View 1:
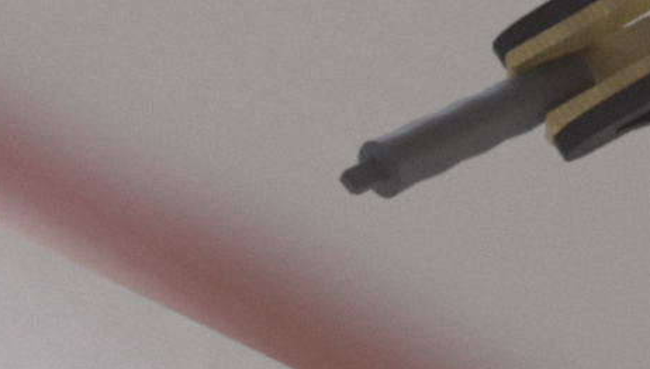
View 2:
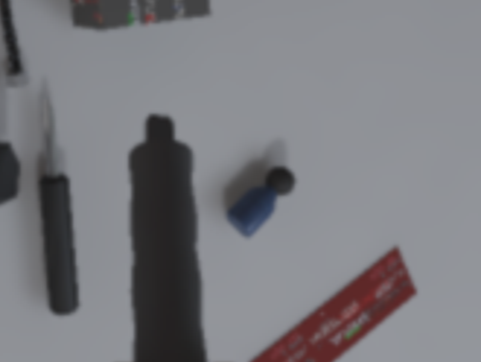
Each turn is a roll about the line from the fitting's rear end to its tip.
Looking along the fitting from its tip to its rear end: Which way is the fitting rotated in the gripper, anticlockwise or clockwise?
Anticlockwise
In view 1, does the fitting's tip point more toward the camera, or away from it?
Toward
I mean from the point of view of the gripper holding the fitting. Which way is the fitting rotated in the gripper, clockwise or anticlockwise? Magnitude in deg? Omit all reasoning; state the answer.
Clockwise, 12.4 deg
